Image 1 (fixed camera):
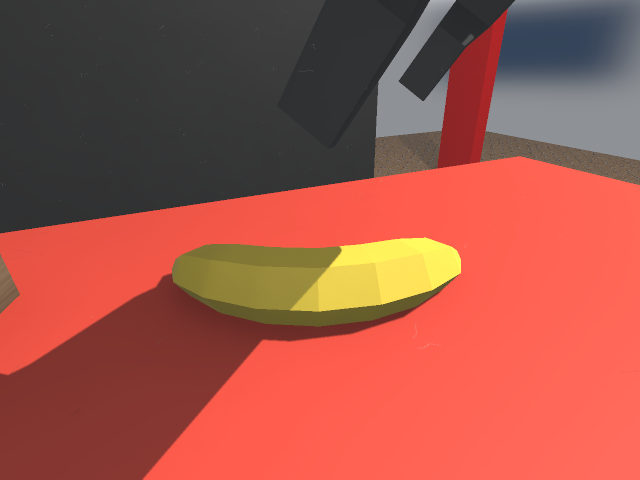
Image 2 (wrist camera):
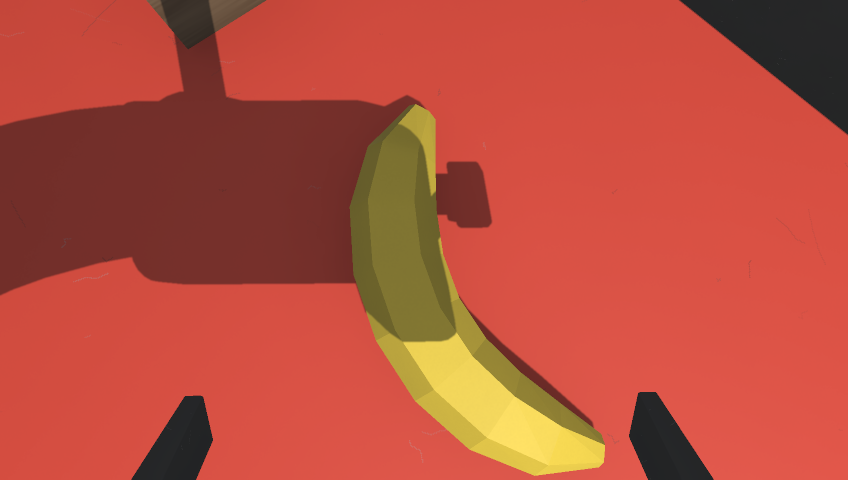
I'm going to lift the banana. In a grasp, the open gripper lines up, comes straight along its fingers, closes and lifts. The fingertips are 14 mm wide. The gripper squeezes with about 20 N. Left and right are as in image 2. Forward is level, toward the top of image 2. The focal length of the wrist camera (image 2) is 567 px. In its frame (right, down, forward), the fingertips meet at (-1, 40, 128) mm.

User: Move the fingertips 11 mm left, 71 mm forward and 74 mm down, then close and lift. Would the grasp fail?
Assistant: No

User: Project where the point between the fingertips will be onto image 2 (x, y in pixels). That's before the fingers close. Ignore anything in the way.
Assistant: (392, 188)

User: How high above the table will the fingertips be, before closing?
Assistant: 17 mm
